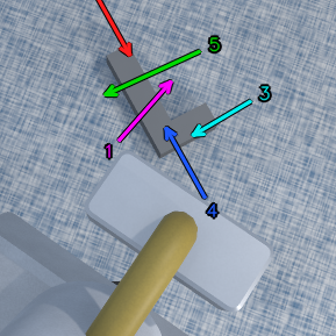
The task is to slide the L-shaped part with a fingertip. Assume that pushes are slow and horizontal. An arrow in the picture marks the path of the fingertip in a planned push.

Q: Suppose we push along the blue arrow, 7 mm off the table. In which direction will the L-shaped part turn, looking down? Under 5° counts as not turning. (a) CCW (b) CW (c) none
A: c
